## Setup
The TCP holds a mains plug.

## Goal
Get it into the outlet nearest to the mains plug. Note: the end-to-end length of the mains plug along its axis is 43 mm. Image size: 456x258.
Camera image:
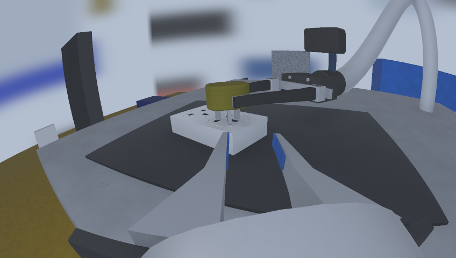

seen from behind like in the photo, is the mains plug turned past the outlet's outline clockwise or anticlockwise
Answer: clockwise
